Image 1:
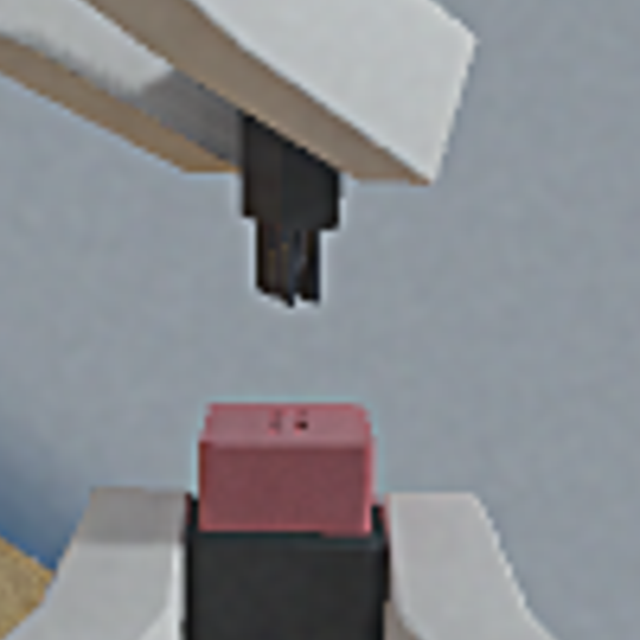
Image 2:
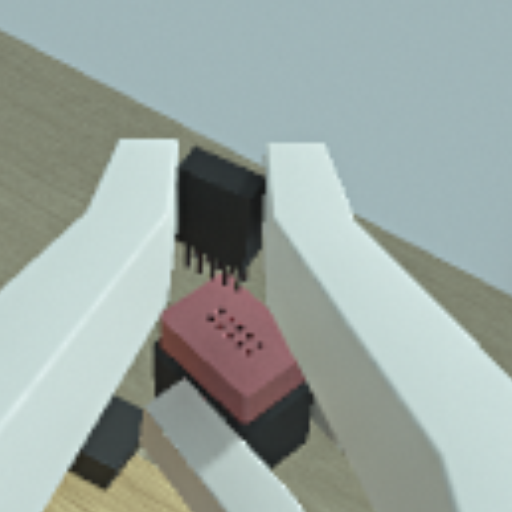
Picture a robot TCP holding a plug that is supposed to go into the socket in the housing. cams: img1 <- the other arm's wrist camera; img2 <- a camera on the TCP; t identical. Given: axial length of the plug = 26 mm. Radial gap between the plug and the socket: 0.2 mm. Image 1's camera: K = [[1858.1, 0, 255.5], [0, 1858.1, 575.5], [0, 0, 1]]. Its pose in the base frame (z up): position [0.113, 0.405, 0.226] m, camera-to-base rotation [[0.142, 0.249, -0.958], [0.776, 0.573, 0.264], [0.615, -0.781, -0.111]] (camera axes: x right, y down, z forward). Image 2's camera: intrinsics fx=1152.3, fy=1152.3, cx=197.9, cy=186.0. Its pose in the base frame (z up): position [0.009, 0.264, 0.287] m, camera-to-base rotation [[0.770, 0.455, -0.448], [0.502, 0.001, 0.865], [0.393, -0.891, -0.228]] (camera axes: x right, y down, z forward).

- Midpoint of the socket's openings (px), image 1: [287, 422]
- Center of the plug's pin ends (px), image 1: [286, 297]
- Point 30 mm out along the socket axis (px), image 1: [293, 112]
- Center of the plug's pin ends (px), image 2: [215, 273]
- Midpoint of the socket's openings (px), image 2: [234, 331]
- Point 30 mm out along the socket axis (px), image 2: [239, 217]
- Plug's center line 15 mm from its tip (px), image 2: [219, 216]
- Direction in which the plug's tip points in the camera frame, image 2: [-0.03, 0.69, 0.72]
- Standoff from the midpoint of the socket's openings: 11.9 mm
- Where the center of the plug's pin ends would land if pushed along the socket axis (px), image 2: [214, 315]
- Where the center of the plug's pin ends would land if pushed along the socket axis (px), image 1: [284, 414]
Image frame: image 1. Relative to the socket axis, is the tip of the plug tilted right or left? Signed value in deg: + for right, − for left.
-0.2
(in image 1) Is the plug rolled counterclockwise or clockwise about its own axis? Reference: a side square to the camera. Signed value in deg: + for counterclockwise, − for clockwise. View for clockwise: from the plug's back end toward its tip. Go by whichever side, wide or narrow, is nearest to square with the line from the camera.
18.2
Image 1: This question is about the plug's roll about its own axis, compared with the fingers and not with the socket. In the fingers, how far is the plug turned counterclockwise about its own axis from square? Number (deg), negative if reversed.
-28.7
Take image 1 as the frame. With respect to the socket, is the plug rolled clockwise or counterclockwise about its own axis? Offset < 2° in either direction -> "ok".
Counterclockwise
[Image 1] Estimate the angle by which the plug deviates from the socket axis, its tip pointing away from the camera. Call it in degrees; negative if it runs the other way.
2.0
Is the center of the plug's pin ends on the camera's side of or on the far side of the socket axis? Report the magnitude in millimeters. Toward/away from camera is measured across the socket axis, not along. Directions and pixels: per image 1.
5.1 mm to the far side
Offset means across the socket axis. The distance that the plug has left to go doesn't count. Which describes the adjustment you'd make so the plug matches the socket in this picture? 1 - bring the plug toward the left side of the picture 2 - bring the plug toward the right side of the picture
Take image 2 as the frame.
2
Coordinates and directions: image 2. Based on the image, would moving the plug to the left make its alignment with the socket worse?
Yes
